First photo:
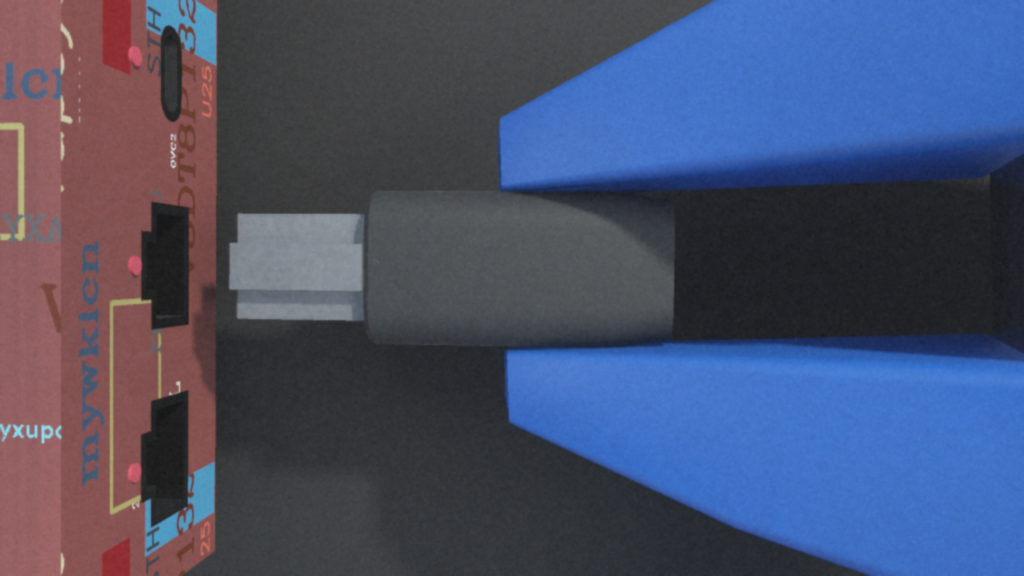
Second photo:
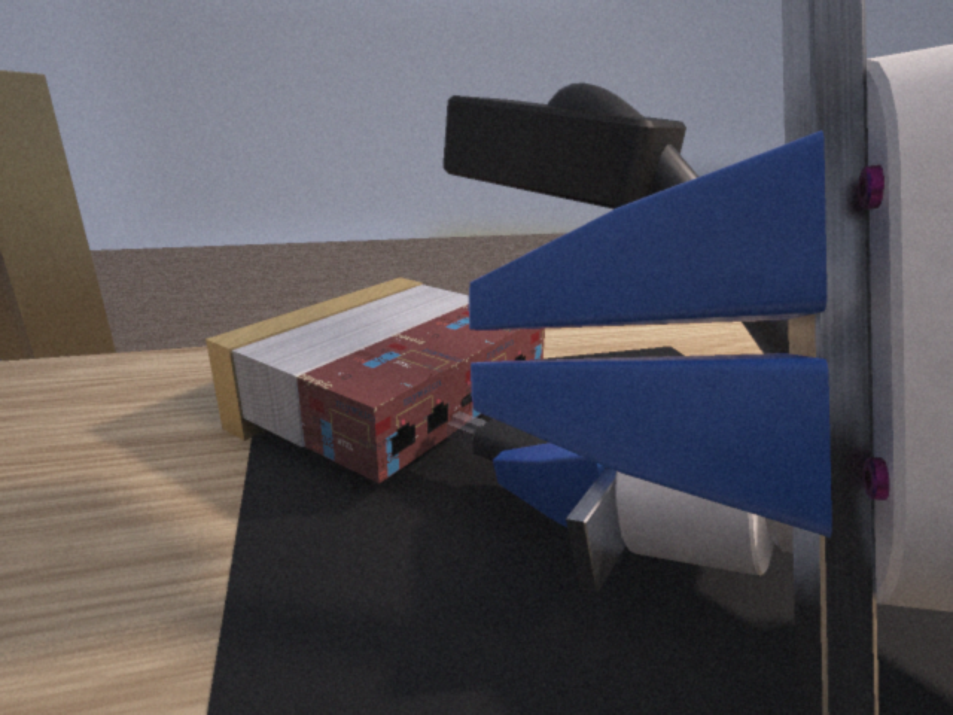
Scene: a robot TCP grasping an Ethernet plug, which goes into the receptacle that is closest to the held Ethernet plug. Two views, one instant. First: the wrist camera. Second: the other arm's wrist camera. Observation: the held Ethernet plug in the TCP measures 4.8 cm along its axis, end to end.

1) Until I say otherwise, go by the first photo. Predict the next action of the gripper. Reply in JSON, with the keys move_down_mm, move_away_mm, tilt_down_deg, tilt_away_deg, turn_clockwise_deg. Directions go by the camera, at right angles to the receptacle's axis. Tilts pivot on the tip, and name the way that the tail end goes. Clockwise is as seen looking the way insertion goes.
{"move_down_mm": 0.1, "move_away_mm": 0.0, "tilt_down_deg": 0, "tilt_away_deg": 0, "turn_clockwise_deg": 0}
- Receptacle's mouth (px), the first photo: [170, 265]
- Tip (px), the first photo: [247, 266]
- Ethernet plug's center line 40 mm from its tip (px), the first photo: [598, 269]
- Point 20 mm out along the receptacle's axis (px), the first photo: [340, 267]
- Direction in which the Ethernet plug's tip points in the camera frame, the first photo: [-1.00, -0.01, 0.09]
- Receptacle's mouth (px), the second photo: [437, 418]
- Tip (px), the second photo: [454, 424]
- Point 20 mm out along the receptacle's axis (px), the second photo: [475, 432]
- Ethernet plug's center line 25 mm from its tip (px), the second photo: [504, 443]
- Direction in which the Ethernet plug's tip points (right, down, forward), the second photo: [-0.82, -0.24, 0.52]
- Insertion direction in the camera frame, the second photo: [-0.81, -0.25, 0.53]
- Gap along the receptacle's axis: 9.1 mm
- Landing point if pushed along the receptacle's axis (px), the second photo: [438, 418]
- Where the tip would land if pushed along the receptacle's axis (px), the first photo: [170, 265]

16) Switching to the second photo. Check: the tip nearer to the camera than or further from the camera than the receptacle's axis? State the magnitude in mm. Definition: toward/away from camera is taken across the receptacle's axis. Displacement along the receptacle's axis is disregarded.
Further, 0.1 mm
